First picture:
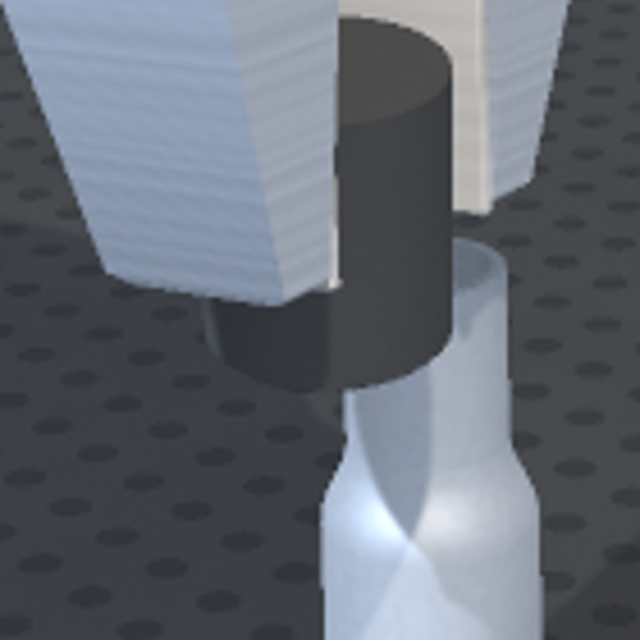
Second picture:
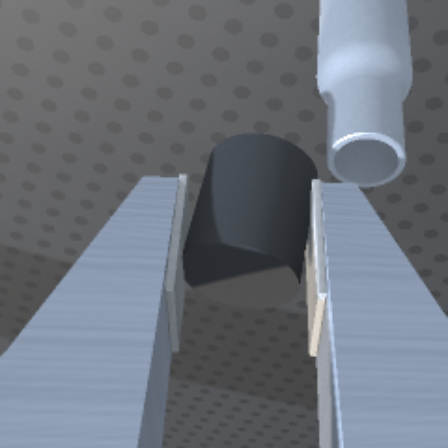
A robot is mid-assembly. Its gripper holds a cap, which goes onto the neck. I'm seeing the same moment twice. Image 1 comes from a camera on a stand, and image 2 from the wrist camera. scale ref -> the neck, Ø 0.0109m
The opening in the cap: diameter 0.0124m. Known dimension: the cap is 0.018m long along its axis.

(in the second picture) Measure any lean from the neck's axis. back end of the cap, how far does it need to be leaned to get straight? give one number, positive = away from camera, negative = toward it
-4°
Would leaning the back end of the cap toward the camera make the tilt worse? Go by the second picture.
No
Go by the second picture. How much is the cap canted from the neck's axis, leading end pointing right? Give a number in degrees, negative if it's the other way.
6
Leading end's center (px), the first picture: (329, 329)
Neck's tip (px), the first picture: (423, 264)
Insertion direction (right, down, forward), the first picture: [0.02, 0.96, 0.26]
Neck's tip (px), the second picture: (365, 161)
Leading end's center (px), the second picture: (263, 169)
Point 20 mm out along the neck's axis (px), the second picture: (368, 281)
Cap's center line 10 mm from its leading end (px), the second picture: (250, 227)
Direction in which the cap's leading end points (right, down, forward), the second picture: [0.18, -0.78, 0.60]
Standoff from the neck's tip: 1.1 mm
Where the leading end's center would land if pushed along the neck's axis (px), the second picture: (264, 163)
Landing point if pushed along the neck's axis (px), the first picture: (330, 345)
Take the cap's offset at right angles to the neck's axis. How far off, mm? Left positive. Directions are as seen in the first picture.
6.1 mm
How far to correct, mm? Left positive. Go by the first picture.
-6.1 mm
